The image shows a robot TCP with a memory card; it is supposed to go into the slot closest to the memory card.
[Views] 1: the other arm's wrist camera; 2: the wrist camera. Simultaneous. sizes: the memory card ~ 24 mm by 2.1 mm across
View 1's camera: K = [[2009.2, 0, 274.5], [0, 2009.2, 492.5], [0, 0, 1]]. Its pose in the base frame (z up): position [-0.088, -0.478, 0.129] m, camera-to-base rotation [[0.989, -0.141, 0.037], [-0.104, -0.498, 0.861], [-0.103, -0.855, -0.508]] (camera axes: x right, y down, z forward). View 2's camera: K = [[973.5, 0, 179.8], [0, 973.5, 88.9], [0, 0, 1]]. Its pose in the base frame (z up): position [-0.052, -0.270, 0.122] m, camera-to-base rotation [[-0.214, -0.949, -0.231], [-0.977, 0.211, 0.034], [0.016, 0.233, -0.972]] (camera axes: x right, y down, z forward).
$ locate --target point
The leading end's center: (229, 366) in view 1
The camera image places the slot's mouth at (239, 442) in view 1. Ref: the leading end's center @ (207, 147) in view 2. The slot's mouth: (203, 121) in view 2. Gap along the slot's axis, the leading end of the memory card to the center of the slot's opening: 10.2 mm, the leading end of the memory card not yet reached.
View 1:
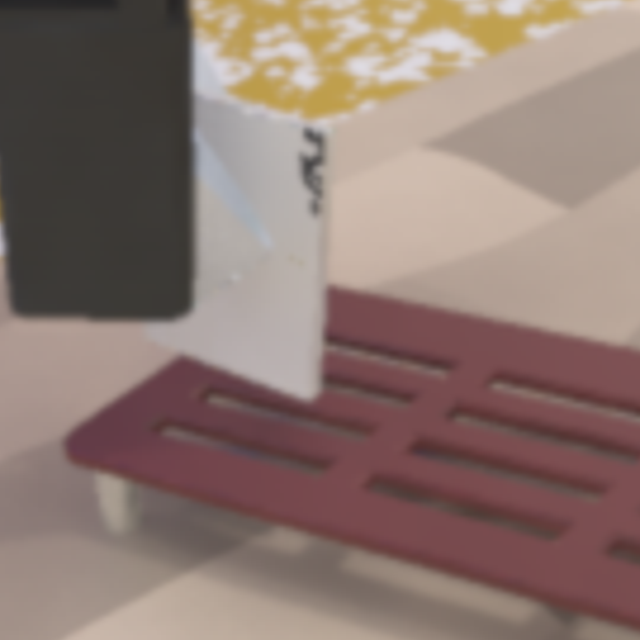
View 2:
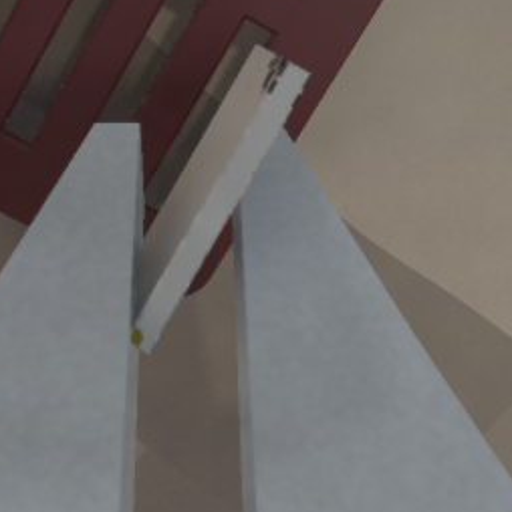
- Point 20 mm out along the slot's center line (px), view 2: (212, 176)
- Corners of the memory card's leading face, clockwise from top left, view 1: (143, 339), (154, 333), (318, 395), (308, 401)
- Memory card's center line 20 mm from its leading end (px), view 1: (236, 206)

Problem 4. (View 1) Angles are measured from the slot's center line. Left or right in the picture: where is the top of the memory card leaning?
Right

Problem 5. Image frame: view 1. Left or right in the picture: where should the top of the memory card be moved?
Left
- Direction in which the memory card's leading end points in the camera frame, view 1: [-0.05, 0.86, 0.50]
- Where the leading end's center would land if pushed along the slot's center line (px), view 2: (203, 121)

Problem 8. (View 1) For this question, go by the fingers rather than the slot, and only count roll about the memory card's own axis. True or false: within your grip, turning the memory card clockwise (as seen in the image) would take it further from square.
True

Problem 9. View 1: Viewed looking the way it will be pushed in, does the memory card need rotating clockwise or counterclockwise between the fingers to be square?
counterclockwise
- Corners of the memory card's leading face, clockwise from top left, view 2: (255, 43), (273, 53), (160, 249), (143, 239)
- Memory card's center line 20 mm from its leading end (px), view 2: (212, 180)
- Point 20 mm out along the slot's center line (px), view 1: (219, 290)
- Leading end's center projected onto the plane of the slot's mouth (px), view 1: (239, 442)
